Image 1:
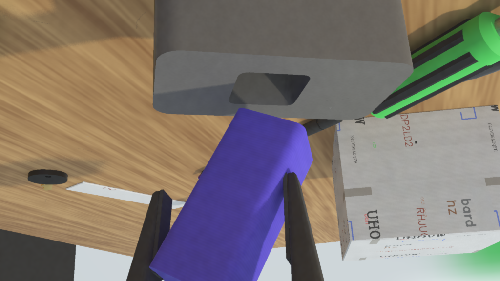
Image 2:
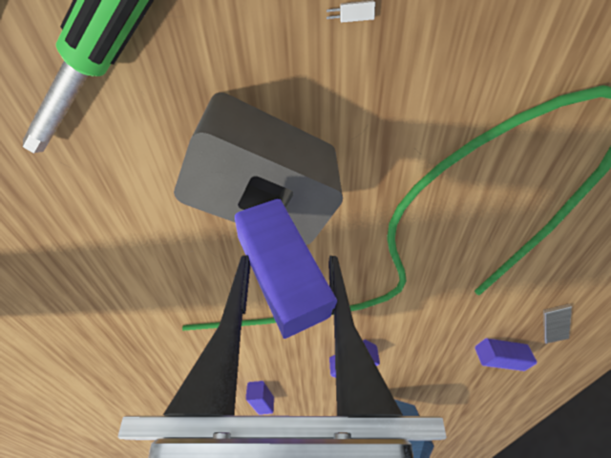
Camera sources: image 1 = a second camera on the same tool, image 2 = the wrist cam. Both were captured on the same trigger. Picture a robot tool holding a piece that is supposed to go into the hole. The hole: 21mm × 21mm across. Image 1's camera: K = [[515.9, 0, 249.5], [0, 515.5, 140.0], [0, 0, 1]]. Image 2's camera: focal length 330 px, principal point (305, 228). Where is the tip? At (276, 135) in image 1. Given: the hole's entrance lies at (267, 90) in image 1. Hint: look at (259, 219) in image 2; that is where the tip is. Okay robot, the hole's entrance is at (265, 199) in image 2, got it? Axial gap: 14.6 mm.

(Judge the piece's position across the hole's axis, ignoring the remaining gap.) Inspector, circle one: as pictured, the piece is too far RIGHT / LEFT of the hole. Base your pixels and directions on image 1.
Right
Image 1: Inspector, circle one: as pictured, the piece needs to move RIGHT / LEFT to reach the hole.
Left
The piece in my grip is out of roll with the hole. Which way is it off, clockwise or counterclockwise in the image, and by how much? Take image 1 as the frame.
Counterclockwise, by 27°.
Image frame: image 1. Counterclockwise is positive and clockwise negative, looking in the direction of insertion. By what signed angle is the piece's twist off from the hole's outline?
+27°
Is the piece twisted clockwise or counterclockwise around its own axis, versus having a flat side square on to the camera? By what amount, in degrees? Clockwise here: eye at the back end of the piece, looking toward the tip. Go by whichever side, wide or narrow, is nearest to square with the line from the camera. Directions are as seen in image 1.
counterclockwise, 24°
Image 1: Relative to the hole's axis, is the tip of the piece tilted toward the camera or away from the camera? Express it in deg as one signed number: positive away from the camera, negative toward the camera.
9
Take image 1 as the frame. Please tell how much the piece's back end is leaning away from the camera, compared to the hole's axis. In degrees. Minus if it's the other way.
-9
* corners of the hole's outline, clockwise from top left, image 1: (239, 71), (313, 75), (292, 106), (227, 103)
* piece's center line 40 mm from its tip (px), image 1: (211, 261)
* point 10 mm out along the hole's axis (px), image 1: (270, 121)
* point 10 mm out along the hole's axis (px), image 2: (263, 213)
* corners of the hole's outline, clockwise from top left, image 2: (252, 174), (295, 191), (276, 222), (236, 207)
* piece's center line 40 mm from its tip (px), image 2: (299, 299)
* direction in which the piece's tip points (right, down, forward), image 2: [-0.44, -0.76, 0.47]
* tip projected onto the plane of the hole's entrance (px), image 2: (262, 199)
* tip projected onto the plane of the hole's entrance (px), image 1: (272, 89)
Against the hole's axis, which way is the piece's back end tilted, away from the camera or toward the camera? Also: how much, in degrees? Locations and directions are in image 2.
away, 10°
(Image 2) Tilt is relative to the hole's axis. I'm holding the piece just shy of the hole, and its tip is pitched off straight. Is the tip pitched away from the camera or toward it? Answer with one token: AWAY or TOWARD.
TOWARD
